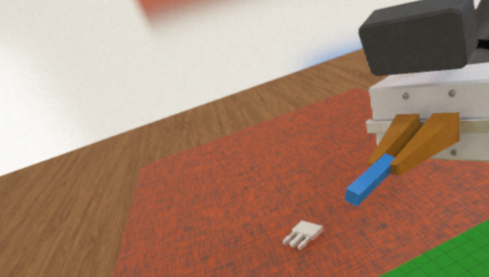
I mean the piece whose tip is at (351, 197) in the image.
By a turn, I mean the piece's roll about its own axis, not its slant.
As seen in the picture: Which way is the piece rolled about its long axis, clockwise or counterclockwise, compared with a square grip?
clockwise
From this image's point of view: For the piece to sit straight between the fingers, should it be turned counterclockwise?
yes
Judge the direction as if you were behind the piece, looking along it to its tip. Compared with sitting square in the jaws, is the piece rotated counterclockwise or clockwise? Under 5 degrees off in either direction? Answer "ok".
counterclockwise
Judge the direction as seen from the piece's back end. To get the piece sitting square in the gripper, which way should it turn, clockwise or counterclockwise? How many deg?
clockwise, 21 degrees
